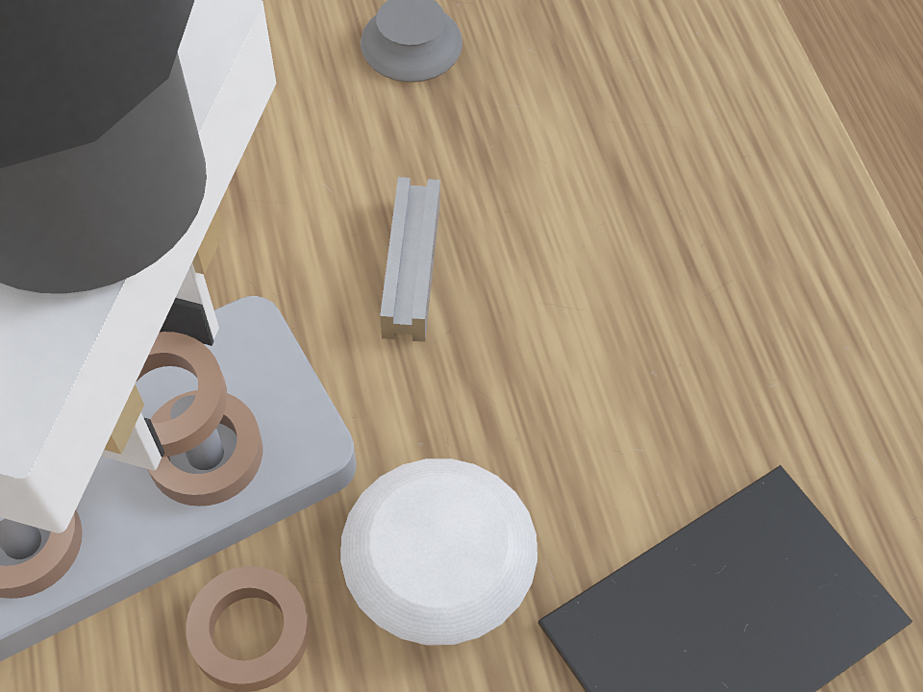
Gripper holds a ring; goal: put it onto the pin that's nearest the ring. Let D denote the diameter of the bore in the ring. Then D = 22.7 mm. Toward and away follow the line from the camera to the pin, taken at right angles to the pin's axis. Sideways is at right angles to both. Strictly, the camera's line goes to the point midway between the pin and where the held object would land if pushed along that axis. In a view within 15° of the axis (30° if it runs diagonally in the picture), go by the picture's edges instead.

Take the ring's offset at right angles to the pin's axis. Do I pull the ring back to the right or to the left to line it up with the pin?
right

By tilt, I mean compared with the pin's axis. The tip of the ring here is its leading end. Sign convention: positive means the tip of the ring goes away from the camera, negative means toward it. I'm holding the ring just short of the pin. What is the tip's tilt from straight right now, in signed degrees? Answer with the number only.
2.5

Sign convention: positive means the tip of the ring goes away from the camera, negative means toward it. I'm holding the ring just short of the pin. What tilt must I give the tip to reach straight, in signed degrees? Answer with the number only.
-2.5

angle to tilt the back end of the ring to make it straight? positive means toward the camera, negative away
-2.5°

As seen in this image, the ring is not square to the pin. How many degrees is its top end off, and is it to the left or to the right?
2.4 degrees, to the left

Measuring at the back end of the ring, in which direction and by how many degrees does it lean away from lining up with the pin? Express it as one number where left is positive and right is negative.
+2.4°

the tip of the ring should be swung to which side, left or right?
left

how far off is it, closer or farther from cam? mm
farther, 5 mm
